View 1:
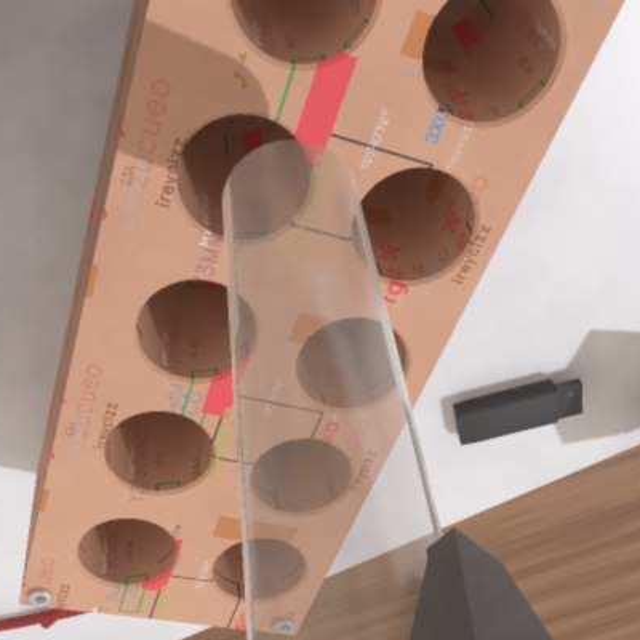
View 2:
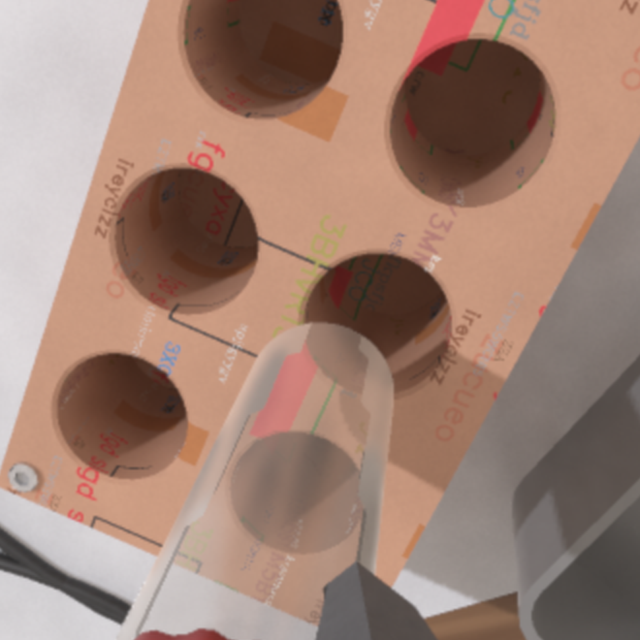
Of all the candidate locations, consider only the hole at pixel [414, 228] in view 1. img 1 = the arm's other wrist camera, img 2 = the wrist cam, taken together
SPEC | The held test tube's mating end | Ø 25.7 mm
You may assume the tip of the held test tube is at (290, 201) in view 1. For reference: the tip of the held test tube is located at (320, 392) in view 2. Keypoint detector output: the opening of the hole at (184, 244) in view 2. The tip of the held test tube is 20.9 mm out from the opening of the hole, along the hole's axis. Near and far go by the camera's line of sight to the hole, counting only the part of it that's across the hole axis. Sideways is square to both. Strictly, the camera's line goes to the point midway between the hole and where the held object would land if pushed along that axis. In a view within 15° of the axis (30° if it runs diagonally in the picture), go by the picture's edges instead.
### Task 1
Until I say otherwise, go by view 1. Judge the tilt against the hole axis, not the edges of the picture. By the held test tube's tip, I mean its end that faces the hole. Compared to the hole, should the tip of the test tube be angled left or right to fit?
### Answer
Left.
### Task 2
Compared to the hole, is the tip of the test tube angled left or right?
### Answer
Right.
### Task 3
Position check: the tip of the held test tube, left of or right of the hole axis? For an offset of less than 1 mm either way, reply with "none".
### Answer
Left
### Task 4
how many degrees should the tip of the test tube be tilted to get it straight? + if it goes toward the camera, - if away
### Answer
-2°
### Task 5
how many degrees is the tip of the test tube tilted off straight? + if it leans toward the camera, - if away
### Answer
+2°
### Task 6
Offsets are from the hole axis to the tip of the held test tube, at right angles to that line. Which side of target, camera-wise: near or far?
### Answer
Near.
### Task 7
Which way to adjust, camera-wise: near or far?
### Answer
Far.
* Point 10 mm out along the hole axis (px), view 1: (423, 251)
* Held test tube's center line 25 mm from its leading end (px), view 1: (301, 277)
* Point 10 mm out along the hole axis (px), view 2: (172, 257)
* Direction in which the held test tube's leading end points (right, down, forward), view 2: [0.18, -0.40, 0.90]
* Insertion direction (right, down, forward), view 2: [0.20, -0.44, 0.88]
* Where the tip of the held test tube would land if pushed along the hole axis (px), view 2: (333, 354)
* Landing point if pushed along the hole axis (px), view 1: (280, 152)
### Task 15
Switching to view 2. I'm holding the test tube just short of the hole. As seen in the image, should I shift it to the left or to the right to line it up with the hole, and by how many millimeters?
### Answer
To the left, 34.9 mm
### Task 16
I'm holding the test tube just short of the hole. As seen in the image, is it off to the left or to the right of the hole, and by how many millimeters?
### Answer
To the right, 34.9 mm
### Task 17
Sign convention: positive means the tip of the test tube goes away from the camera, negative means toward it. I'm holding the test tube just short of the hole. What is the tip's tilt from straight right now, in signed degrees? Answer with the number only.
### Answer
3
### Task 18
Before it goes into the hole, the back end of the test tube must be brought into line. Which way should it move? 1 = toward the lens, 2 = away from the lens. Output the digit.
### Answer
2
